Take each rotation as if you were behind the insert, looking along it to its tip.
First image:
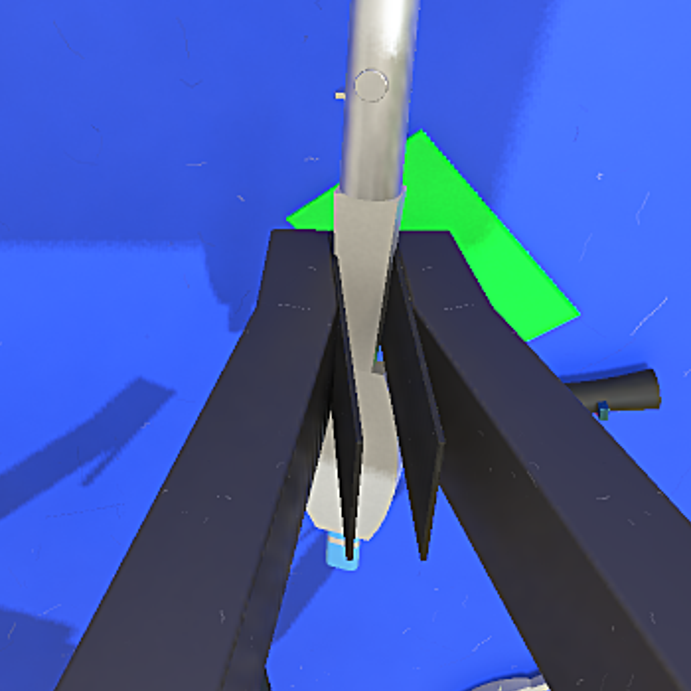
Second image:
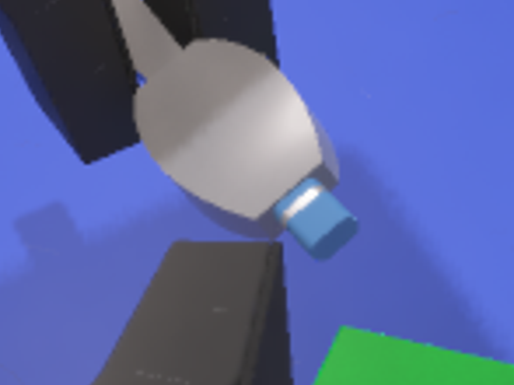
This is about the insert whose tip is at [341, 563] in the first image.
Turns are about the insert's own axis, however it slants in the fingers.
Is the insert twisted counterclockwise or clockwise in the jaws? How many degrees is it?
20° clockwise

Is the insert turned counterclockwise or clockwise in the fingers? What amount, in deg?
20° clockwise
